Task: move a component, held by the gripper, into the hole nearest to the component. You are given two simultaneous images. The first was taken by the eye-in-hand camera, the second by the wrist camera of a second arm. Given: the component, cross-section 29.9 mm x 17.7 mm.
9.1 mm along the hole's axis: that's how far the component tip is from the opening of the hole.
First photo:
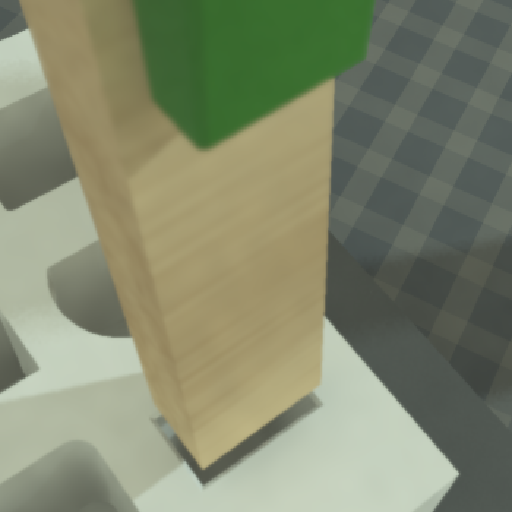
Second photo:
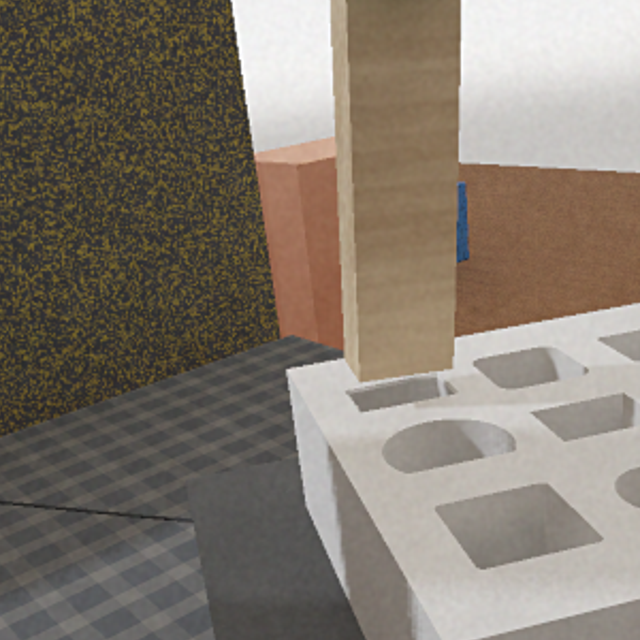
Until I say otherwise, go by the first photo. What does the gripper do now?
Swing the component's top 5° right, pivoting on its tip. Then slide it straight in.
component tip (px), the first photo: [238, 393]
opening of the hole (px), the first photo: [236, 410]
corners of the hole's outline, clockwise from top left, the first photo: [154, 417], [268, 343], [317, 403], [202, 484]
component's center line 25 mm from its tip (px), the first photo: [230, 338]
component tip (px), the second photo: [398, 364]
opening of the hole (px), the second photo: [400, 391]
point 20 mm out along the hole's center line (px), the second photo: [395, 331]
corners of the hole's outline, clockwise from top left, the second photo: [348, 391], [436, 373], [455, 392], [362, 411]
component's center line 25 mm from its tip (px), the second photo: [397, 287]
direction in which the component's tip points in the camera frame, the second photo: [0.04, 0.86, 0.50]
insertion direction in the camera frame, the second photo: [0.11, 0.88, 0.45]
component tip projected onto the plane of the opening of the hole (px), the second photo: [400, 391]
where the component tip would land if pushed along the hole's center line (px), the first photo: [237, 410]
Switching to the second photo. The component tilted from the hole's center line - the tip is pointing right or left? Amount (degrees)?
4° left
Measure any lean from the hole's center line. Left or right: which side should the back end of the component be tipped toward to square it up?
Left
